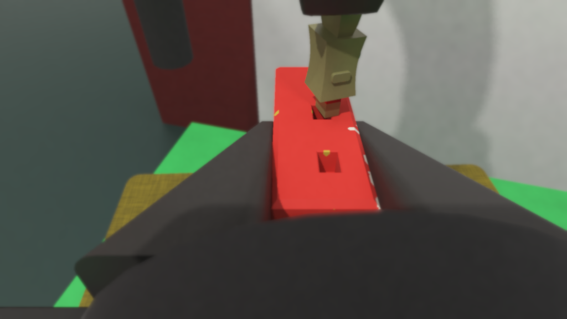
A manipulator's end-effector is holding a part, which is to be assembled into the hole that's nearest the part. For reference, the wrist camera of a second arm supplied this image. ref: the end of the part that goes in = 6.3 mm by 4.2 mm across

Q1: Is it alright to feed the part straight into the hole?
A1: No. Twist the part 19° clockwise, as seen from its tail end. Move the part 1 mm to the left. Then guide it straight in.
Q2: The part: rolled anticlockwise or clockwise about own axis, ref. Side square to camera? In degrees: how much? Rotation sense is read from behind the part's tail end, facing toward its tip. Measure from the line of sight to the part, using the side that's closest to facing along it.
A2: 29° anticlockwise
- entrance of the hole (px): (321, 111)
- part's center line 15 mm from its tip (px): (333, 60)
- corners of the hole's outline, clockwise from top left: (311, 104), (328, 104), (331, 119), (313, 119)
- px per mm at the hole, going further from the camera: 2.0
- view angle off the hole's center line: 56°
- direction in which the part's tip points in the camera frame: [-0.01, 0.73, 0.68]
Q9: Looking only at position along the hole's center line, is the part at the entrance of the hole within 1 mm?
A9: yes
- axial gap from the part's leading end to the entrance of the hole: 0 mm
